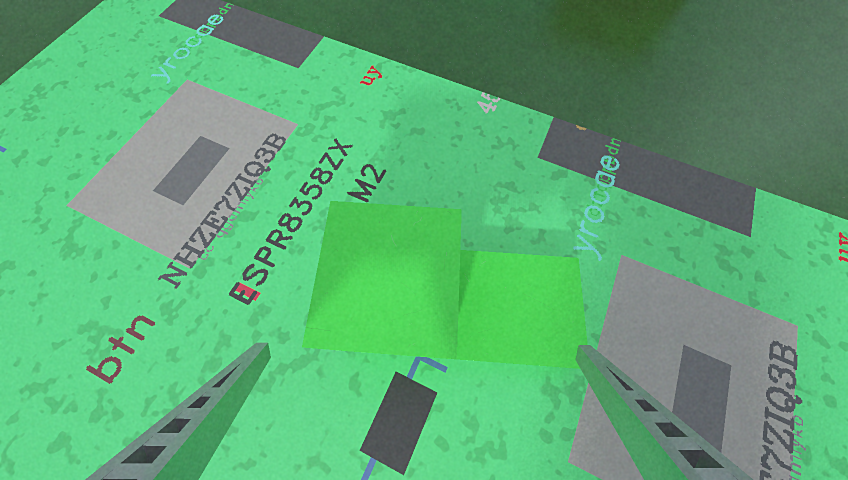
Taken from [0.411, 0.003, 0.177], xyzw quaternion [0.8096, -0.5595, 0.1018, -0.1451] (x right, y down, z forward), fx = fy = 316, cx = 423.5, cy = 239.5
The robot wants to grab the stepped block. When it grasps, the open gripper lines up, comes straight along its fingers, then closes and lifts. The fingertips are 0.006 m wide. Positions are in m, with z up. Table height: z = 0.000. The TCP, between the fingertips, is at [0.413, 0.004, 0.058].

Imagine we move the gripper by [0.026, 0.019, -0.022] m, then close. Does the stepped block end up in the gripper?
Yes.

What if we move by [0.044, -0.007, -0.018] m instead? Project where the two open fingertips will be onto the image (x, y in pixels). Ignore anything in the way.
[349, 260] and [592, 262]

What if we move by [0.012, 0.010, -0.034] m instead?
[296, 319] and [527, 320]

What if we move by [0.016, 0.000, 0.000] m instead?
[291, 307] and [585, 309]

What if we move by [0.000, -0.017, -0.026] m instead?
[331, 366] and [587, 367]
